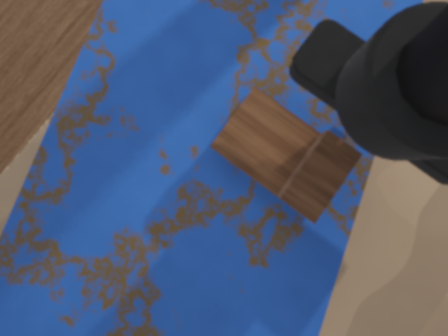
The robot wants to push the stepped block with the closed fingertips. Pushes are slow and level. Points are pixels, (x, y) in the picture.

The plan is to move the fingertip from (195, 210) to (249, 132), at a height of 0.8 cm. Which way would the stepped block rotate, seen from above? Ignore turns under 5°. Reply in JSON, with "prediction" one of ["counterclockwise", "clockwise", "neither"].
{"prediction": "clockwise"}

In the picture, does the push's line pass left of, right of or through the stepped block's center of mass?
Left of it

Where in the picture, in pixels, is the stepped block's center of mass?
(297, 162)

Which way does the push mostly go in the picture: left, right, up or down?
up
